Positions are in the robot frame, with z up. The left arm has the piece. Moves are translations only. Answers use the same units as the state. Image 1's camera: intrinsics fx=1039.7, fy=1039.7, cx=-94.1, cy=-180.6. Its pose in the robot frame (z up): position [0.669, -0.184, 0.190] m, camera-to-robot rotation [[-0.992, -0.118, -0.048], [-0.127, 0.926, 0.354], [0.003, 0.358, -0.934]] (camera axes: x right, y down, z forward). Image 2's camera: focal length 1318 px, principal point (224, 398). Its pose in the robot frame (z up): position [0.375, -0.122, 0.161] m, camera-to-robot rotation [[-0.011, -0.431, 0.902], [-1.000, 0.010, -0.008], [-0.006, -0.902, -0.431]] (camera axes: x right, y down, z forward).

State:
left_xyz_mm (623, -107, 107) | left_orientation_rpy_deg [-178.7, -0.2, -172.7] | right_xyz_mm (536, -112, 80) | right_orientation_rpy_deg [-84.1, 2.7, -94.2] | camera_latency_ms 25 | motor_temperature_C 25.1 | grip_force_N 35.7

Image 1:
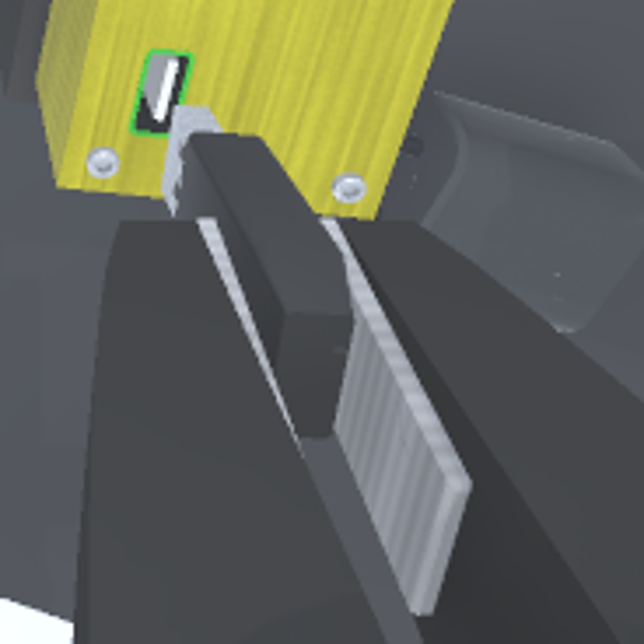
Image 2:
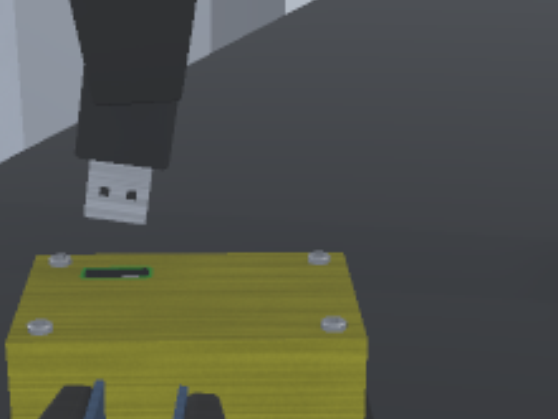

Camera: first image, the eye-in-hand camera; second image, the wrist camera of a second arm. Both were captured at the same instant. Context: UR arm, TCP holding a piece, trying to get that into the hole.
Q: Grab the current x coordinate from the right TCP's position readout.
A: 536
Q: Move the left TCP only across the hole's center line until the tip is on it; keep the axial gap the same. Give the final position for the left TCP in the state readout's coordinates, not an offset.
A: (623, -107, 107)
